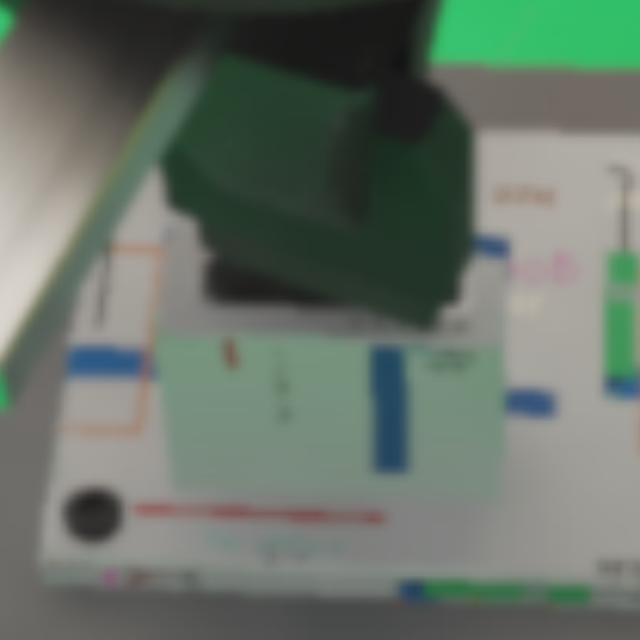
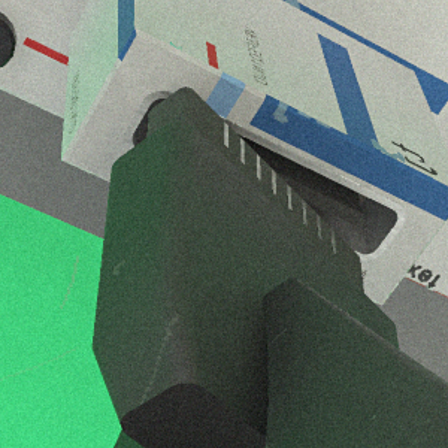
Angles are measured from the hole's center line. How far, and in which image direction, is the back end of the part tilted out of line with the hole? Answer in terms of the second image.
5° to the left

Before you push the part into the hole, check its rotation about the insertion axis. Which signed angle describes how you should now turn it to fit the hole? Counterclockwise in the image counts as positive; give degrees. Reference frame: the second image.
+20°

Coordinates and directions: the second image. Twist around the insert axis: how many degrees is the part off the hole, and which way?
20°, clockwise

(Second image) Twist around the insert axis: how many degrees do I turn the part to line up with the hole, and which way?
20°, counterclockwise

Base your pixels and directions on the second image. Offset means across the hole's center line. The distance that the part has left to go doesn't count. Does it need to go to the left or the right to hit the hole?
right

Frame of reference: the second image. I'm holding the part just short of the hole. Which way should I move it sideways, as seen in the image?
Right.

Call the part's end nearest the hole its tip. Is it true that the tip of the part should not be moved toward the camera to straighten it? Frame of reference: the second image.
Yes
